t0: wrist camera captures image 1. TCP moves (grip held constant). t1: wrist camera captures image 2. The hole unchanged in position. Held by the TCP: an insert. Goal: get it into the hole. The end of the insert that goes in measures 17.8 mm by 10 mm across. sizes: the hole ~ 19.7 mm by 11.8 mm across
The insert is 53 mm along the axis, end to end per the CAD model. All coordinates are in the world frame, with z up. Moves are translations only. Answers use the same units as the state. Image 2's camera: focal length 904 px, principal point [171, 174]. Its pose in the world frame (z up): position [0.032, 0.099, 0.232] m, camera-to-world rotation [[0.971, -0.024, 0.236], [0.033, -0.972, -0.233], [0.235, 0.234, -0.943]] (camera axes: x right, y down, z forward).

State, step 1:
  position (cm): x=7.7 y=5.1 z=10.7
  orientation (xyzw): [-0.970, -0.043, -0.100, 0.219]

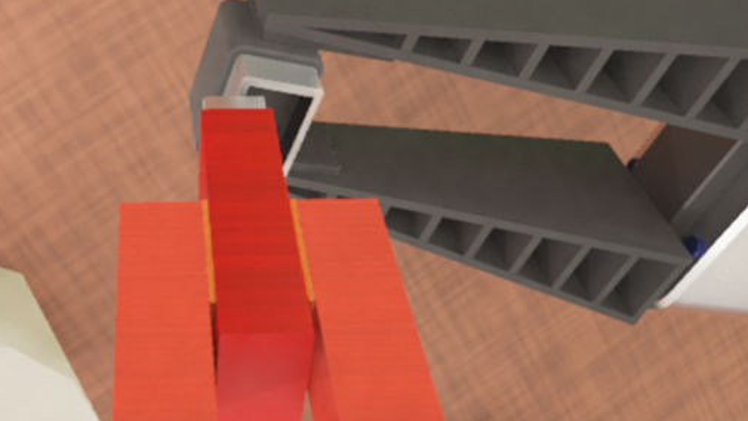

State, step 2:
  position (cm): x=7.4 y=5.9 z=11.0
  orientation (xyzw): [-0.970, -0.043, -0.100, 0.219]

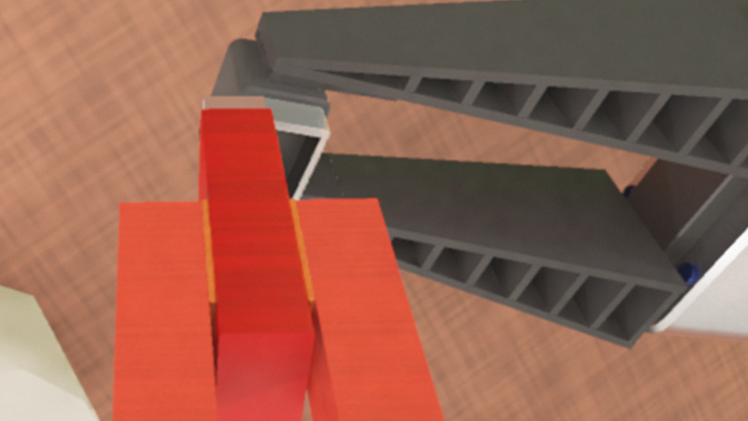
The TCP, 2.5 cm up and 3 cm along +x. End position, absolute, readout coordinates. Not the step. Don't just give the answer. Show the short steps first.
Now at x=7.4 y=5.9 z=11.0
Move by x=3.0 y=0.0 z=2.5
x: 7.4 + 3.0 = 10.4
y: 5.9 + 0.0 = 5.9
z: 11.0 + 2.5 = 13.5
Answer: x=10.4 y=5.9 z=13.5
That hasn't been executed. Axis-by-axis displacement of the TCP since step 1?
x=-0.3 y=0.8 z=0.3
